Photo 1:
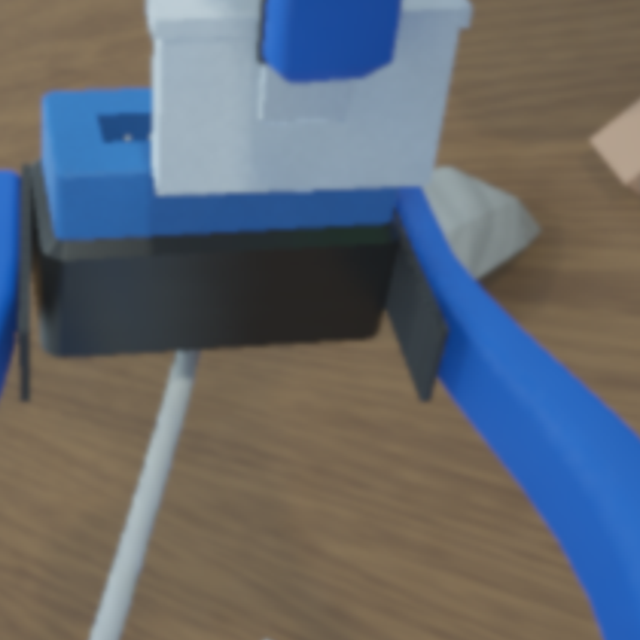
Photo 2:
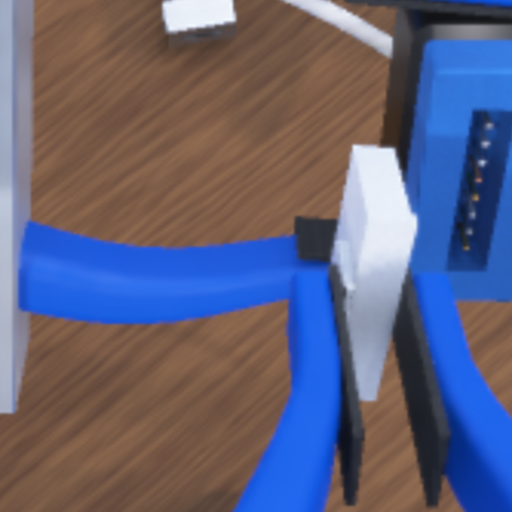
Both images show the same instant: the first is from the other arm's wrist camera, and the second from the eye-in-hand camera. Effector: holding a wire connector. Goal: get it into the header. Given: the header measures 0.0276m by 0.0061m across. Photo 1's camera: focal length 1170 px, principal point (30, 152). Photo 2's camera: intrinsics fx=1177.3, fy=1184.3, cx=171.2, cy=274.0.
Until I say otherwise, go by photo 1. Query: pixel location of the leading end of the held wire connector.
(287, 176)
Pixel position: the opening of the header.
(217, 123)
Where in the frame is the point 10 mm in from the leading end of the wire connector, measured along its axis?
(296, 92)
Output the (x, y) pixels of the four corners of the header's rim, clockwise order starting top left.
(96, 114), (325, 104), (341, 131), (103, 142)
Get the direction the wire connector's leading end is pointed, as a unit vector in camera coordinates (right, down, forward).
[0.04, 0.83, 0.56]
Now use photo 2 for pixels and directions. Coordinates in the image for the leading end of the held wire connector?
(356, 229)
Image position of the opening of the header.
(479, 195)
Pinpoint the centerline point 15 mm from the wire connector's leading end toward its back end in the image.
(367, 291)
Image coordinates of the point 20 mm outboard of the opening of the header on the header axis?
(507, 280)
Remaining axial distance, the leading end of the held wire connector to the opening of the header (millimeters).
4.8 mm
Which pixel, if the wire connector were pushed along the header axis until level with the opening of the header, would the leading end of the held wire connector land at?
(352, 210)
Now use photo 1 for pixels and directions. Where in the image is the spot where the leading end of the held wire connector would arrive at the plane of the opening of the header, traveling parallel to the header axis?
(282, 213)
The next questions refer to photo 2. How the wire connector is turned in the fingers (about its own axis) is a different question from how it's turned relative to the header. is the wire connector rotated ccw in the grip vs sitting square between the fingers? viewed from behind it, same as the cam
no
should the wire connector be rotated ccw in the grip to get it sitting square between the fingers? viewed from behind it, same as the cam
yes
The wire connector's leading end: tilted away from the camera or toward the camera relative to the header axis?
away
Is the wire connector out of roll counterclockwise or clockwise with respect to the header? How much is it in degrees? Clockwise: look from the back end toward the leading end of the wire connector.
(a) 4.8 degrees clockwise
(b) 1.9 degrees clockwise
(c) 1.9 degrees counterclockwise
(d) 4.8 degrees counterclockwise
a
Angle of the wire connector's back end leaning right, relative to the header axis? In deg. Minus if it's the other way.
0.7
